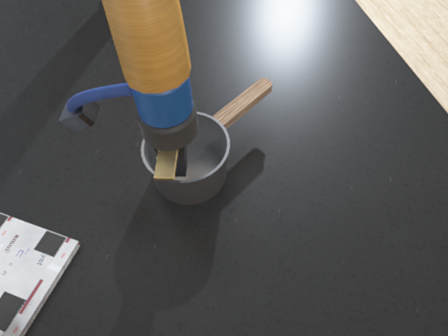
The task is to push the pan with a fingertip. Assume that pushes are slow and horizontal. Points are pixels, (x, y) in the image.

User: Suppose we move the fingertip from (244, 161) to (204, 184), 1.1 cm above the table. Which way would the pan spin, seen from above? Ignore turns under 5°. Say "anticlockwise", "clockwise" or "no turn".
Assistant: clockwise
